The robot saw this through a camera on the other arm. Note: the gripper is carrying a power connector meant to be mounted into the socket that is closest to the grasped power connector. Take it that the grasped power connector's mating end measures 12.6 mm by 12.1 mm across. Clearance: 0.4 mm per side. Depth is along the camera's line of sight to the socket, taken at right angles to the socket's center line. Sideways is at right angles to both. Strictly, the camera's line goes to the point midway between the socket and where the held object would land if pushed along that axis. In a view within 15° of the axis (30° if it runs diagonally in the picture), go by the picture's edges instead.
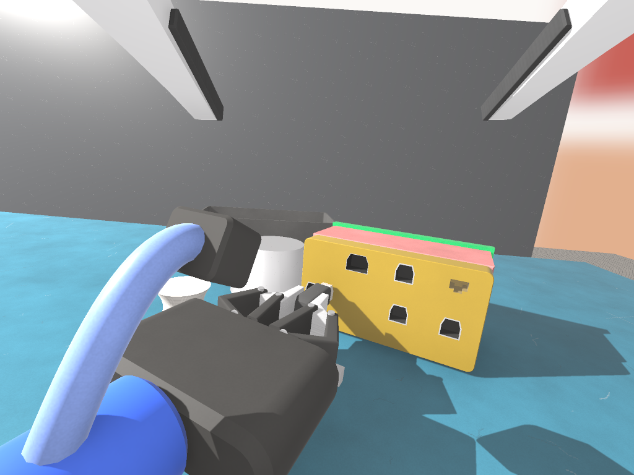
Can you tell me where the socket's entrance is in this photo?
[312, 290]
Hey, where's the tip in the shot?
[326, 290]
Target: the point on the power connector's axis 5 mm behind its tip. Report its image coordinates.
[324, 292]
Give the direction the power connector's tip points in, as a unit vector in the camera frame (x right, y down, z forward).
[0.44, -0.16, 0.88]
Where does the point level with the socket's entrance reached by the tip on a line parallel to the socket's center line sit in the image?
[328, 289]
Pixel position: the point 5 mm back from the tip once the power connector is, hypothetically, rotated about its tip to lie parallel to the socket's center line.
[324, 292]
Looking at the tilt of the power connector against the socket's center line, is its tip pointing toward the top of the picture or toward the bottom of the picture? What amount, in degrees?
Unclear from this view: somewhere between 22.0 degrees up and 8.0 degrees down. A closer look or another angle would help.
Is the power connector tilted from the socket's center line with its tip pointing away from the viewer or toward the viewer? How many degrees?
Unclear from this view: somewhere between 13.0 degrees toward and 17.0 degrees away. I'd look again from closer, or from another side.
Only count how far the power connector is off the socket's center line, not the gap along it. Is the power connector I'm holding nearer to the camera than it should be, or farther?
It's nearer than it should be.
